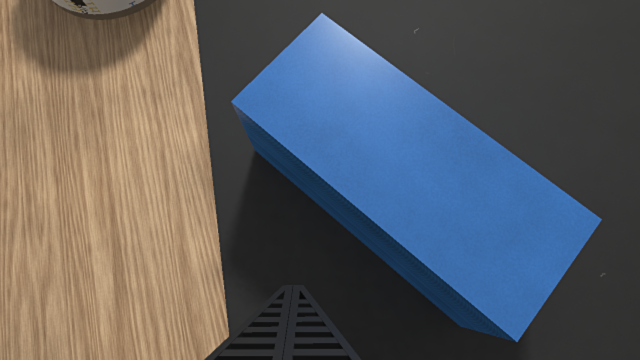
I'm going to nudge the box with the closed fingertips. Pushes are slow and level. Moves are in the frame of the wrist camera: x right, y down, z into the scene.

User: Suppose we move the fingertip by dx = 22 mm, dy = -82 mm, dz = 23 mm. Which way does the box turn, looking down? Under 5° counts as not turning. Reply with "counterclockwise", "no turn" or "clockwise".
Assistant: clockwise
